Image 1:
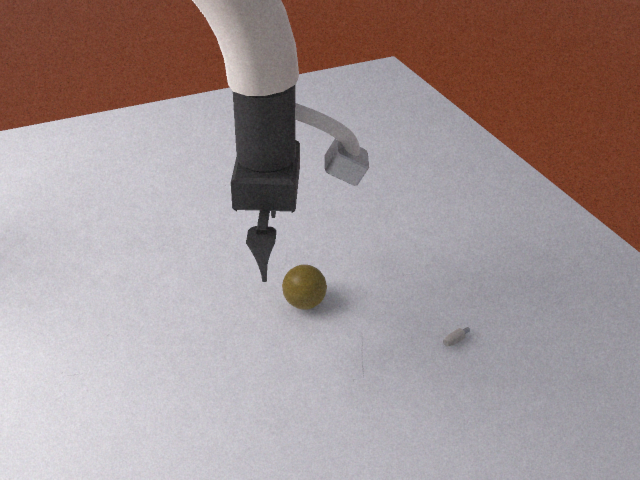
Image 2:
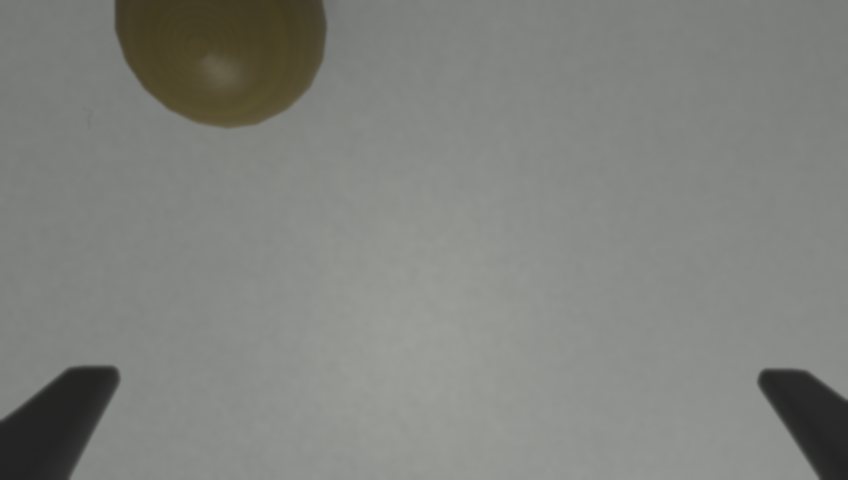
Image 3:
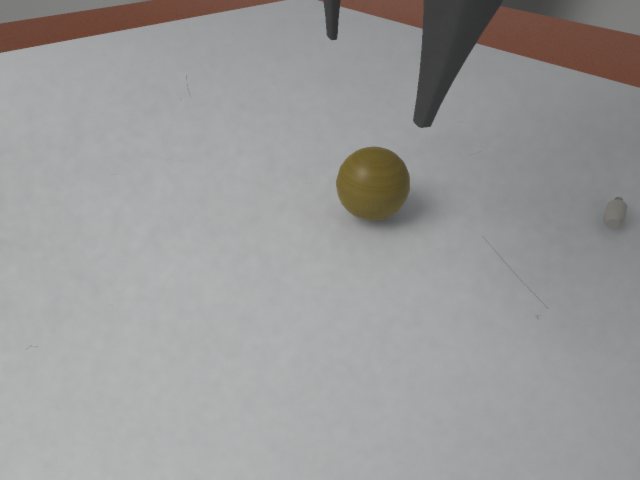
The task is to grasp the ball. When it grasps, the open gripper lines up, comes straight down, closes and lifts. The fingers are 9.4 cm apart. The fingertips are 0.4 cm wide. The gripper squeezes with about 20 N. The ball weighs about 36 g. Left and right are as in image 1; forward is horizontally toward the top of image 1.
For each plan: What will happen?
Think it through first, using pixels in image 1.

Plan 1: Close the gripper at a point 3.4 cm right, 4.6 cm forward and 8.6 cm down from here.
Open fingertips: (303, 313) and (307, 256)
Their height above the table: 3.1 cm
Way in: clear.
The fingers overlap it by 1.8 cm from their tips.
Width at the pads: 4.6 cm
Once gripped, the pads press on it about 15° from head-on.
Weight: about 36 g
Center of mass: (304, 286), 0.1 cm horizontally from the middle of where it's gripped
The pads can hold that.
Answer: It's held firmly, and lifts cleanly.
